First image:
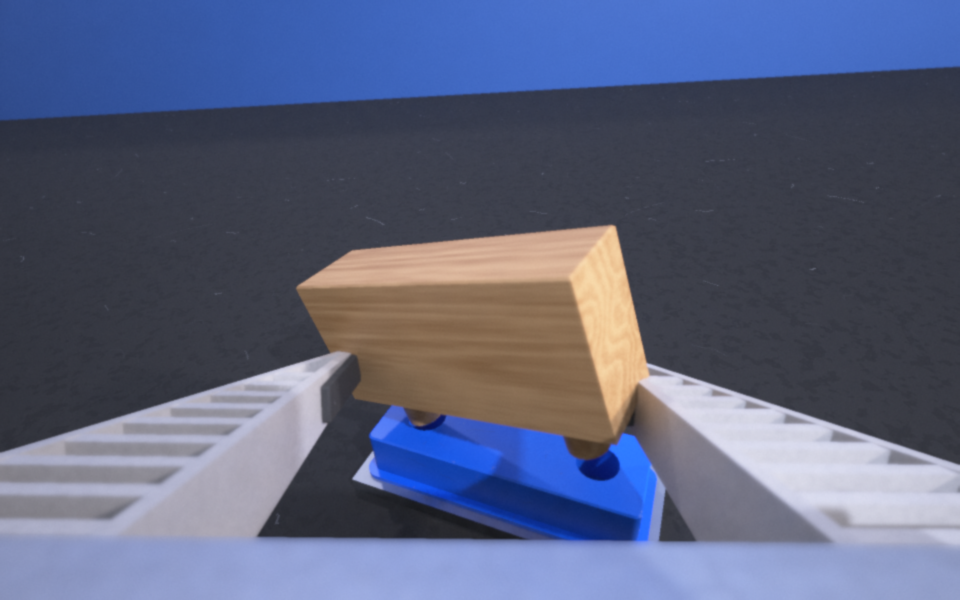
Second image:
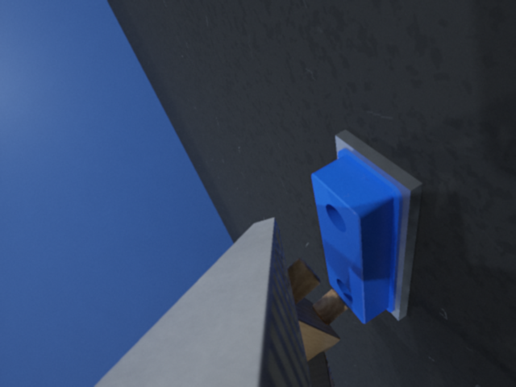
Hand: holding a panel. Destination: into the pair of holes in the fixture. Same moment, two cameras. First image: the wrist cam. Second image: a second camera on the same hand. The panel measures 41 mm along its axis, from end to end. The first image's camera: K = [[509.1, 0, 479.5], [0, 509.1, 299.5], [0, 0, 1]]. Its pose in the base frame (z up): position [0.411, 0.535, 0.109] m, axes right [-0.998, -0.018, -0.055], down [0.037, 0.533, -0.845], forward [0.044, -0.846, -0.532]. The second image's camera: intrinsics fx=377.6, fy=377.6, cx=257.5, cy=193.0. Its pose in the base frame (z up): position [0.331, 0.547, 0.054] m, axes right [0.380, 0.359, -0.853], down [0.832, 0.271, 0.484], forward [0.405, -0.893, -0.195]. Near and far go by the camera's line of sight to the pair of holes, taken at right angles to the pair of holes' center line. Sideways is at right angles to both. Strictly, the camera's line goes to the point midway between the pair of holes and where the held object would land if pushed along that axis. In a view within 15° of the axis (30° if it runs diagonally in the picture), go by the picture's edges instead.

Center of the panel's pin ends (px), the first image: (498,428)
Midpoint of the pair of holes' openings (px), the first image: (507,438)
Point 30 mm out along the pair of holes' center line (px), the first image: (503,336)
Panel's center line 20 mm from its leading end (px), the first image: (469,354)
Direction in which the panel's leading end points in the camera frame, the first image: [0.32, 0.86, 0.41]
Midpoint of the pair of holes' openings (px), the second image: (340,258)
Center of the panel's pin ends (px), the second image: (328,285)
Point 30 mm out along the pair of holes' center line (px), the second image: (264,306)
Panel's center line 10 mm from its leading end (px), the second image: (304,305)
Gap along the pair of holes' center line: 0.0094 m
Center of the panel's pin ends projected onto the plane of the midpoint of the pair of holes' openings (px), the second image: (352,270)
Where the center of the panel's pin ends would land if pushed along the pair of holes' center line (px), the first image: (500,457)
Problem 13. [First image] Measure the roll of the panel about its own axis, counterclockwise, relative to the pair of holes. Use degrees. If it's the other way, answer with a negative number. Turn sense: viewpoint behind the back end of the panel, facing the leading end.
-9
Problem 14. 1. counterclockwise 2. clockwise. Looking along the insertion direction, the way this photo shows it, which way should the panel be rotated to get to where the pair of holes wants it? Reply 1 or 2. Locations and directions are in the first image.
1
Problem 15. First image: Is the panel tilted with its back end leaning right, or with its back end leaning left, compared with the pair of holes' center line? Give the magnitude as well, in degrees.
15° left
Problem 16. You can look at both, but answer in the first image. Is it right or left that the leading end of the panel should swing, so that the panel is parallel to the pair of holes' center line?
Left
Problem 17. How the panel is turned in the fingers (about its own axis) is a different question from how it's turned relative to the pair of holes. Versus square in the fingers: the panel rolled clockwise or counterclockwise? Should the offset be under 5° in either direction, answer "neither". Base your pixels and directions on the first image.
Clockwise
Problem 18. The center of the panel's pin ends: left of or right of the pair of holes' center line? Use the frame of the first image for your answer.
Left
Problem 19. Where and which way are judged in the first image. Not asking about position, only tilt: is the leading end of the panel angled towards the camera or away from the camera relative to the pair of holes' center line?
Towards
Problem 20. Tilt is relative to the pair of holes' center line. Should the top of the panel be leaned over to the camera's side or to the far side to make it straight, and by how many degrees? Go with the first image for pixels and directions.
To the camera's side, 6 degrees.
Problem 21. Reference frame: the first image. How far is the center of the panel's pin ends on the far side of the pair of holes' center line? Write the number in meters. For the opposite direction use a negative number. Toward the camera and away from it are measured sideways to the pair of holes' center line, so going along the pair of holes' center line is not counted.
-0.0057
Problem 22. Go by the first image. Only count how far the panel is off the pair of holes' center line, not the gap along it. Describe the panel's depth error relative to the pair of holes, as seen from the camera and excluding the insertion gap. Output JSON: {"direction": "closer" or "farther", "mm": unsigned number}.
{"direction": "closer", "mm": 5.7}
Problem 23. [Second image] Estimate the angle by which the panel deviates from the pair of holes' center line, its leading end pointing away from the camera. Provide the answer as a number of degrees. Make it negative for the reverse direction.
-15
